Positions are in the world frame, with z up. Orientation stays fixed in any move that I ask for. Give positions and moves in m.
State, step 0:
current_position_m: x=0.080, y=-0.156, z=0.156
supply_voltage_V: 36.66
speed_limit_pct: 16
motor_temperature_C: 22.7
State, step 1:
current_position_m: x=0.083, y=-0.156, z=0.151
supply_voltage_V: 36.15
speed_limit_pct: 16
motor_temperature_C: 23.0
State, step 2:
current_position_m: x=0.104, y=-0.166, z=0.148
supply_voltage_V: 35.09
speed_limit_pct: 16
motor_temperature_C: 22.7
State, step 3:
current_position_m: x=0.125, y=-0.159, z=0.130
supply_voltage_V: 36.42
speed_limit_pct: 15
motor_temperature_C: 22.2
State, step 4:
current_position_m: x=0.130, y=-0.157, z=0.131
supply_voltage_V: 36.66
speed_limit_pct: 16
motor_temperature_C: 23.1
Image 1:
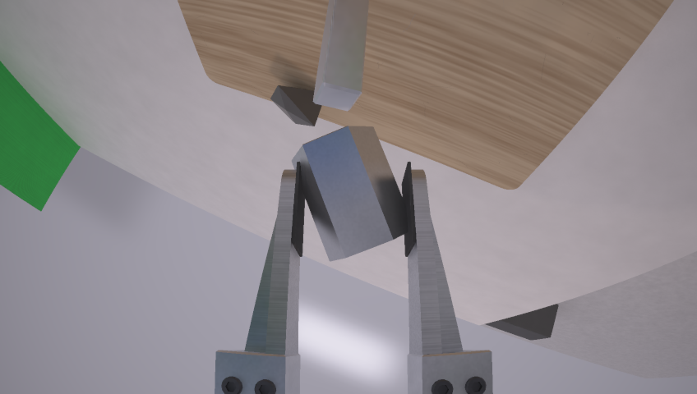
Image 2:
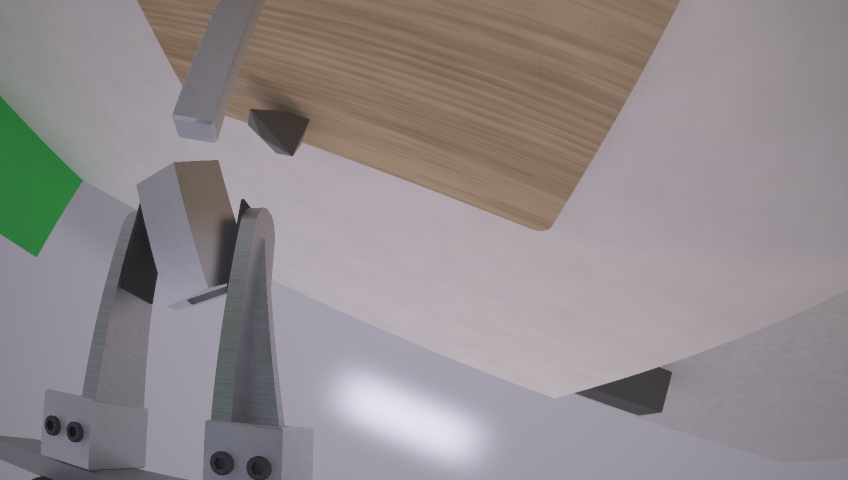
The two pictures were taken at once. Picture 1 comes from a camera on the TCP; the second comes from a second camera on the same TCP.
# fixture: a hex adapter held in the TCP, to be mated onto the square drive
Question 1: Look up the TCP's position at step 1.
x=0.083, y=-0.156, z=0.151
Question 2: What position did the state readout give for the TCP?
x=0.130, y=-0.157, z=0.131
